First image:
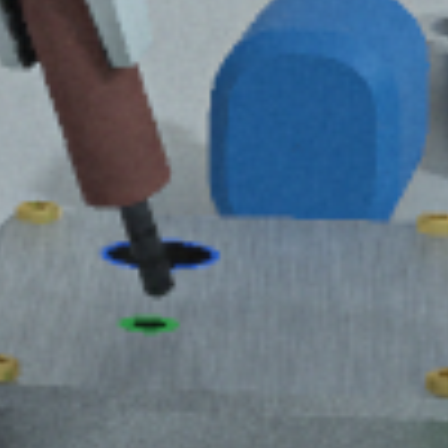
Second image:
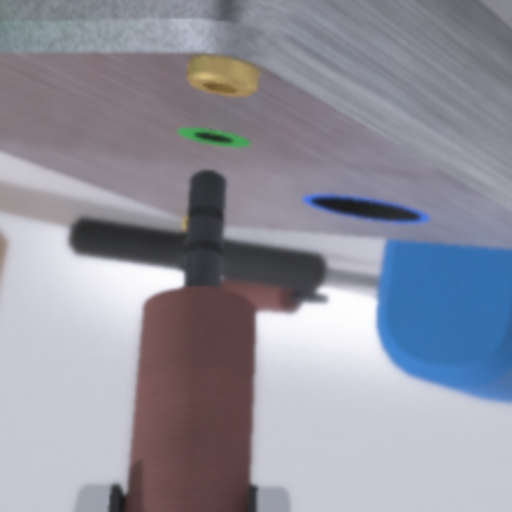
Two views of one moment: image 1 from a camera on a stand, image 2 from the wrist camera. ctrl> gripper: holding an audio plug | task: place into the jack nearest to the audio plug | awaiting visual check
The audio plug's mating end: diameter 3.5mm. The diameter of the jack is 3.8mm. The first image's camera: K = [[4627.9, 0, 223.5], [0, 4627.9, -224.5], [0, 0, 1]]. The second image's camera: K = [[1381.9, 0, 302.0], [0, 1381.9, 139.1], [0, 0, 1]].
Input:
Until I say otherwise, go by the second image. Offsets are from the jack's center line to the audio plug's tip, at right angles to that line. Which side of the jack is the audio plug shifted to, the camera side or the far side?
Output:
The far side, 2.3 mm.
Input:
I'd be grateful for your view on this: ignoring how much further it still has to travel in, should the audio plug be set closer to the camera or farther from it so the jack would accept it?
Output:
closer
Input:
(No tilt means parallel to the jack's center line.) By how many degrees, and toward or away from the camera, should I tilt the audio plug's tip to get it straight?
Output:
21 degrees, toward the camera.
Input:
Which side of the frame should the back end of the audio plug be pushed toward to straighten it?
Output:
Left
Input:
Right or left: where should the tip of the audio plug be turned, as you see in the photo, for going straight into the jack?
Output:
right
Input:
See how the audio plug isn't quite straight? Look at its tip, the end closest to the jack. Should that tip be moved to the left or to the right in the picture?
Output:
Right
